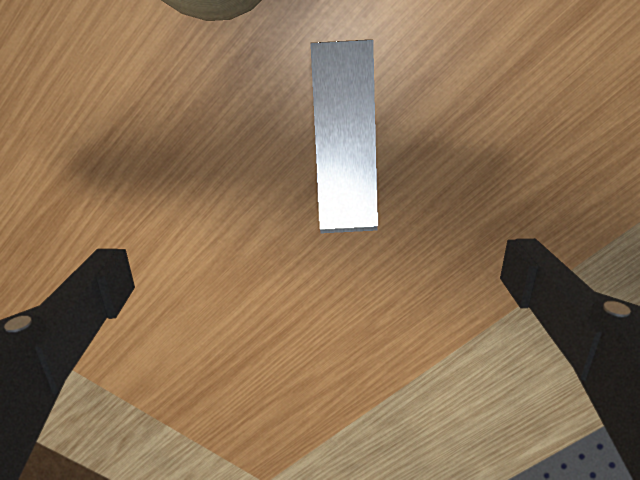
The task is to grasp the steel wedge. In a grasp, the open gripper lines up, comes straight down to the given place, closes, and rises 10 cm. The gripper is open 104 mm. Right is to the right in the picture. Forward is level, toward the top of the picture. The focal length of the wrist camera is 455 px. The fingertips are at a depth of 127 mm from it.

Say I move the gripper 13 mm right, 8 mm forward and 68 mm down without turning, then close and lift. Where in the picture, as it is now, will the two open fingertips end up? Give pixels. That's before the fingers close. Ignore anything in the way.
[218, 163] and [475, 157]

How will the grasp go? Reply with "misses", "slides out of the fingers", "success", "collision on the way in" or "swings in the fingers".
success
